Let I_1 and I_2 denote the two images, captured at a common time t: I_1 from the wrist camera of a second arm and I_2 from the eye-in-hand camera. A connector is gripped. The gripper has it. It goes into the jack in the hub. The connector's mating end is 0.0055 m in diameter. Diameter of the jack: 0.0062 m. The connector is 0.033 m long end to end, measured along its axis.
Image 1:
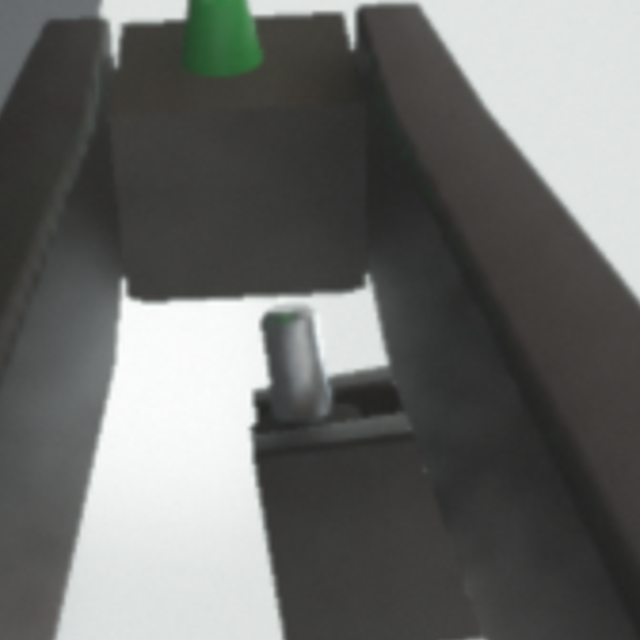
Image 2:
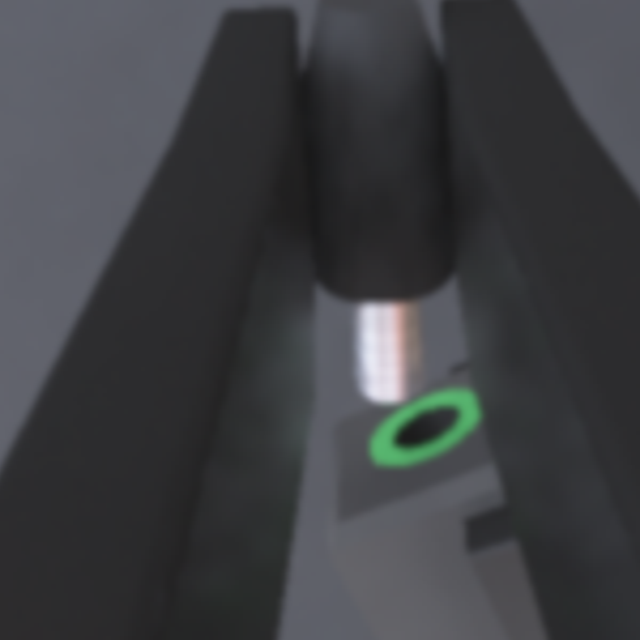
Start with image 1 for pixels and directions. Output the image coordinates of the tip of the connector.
(286, 307)

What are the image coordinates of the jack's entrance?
(231, 249)

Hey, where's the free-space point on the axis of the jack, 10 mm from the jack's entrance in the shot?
(236, 341)

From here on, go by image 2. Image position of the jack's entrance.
(426, 427)

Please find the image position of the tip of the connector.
(393, 390)

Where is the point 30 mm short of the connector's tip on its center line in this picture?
(370, 36)

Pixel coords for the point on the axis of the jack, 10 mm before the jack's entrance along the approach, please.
(376, 329)

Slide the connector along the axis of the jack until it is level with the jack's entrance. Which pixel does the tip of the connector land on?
(427, 455)

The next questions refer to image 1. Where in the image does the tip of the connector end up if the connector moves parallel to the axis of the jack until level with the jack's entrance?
(283, 246)

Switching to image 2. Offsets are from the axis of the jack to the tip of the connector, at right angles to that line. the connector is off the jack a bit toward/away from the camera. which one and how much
toward, 4.6 mm

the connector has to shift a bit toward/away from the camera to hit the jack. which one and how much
away, 4.6 mm

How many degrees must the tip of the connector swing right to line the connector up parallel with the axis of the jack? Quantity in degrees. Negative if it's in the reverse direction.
19

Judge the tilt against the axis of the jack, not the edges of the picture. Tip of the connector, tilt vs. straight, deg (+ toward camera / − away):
-10°

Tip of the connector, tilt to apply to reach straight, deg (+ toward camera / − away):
10°
